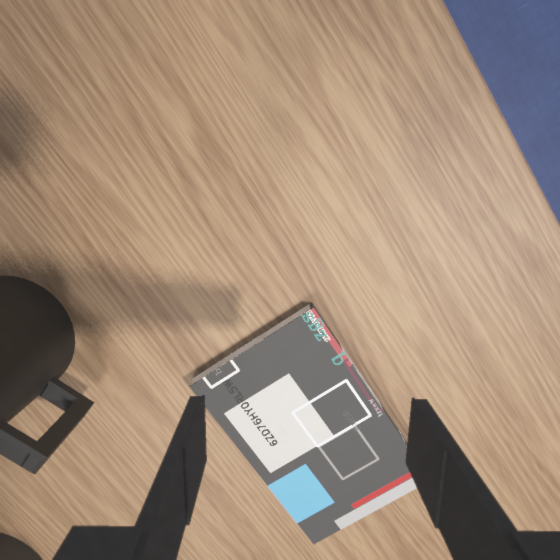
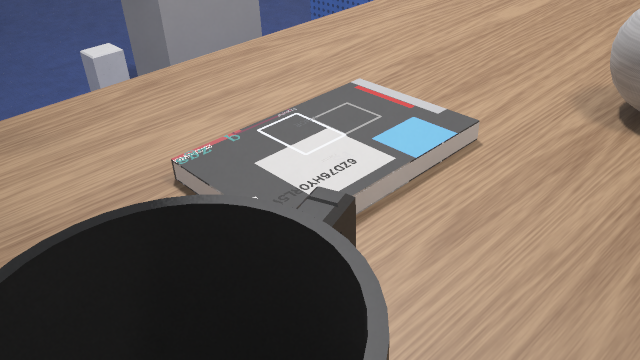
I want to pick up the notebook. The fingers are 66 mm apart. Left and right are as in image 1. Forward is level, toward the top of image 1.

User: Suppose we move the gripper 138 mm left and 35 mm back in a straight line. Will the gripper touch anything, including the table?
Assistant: No
